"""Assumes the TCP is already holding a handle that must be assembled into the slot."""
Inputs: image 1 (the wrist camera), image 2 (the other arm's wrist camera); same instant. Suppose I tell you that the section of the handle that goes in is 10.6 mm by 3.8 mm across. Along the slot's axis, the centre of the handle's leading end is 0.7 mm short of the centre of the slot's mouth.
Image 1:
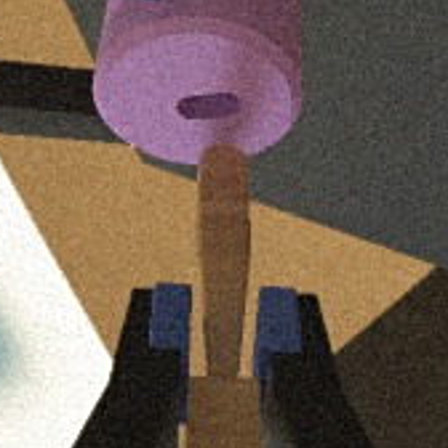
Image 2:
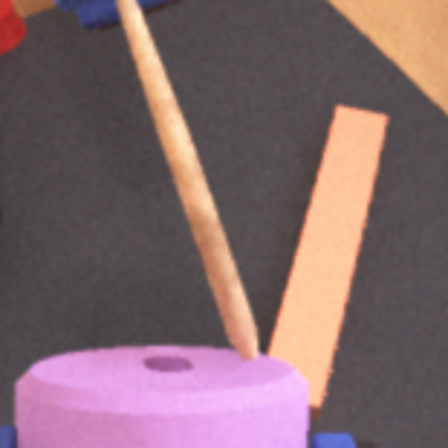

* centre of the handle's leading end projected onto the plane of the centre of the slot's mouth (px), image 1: (223, 146)
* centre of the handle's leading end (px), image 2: (250, 357)
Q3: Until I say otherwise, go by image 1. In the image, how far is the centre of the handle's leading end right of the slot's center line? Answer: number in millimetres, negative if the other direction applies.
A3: 3
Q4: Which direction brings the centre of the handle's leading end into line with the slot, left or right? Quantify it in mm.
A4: 3 mm left
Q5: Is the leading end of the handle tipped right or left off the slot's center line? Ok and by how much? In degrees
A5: 1° left
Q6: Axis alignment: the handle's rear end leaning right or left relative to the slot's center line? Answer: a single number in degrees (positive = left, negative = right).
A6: -1
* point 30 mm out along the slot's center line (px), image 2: (166, 168)
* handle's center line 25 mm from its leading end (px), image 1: (223, 210)
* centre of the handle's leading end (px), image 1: (223, 148)
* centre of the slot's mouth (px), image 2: (167, 363)
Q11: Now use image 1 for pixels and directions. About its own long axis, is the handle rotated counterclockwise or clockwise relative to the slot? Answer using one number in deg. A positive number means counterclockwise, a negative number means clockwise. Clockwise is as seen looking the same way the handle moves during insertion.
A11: -13
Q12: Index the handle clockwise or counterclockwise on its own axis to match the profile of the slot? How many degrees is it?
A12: 13° counterclockwise
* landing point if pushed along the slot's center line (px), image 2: (250, 361)
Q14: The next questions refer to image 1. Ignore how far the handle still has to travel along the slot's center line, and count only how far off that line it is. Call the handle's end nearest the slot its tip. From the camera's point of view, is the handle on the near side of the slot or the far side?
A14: The far side.
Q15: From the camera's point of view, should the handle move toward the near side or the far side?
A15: Toward the near side.
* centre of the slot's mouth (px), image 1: (209, 106)
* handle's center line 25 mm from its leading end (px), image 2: (199, 205)
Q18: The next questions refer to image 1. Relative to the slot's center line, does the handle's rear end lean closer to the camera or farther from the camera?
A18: closer
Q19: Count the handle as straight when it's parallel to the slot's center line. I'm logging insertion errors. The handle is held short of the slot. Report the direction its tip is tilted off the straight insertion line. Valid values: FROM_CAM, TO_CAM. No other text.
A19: FROM_CAM
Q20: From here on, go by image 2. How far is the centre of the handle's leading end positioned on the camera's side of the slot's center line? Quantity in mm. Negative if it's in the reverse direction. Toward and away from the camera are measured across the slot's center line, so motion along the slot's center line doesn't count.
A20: -2
